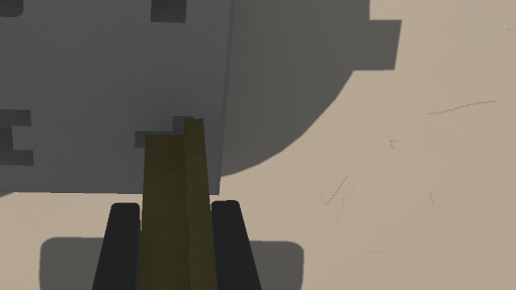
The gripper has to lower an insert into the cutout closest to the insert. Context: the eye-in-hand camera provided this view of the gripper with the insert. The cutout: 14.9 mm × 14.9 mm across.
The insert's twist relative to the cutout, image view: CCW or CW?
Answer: CCW

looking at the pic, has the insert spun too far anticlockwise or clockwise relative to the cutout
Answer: anticlockwise

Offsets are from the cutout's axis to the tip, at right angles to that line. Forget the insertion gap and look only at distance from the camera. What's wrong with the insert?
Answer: Too close to the camera.

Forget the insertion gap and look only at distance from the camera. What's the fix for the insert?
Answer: Move it away from the camera.

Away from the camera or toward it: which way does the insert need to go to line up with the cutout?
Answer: away

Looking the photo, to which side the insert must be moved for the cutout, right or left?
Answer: Left
